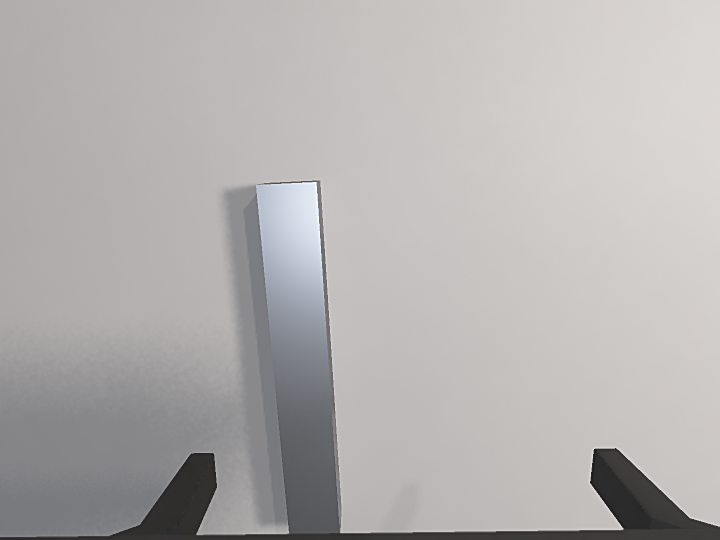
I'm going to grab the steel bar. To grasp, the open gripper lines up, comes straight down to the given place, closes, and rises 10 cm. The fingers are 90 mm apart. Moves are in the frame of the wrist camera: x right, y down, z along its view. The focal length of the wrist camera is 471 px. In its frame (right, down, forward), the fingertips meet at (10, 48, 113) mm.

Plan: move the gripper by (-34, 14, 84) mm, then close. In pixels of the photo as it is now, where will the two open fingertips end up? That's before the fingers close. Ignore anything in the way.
(196, 418) and (411, 415)

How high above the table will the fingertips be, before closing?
8 mm

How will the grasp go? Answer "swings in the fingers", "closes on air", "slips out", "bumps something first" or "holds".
holds
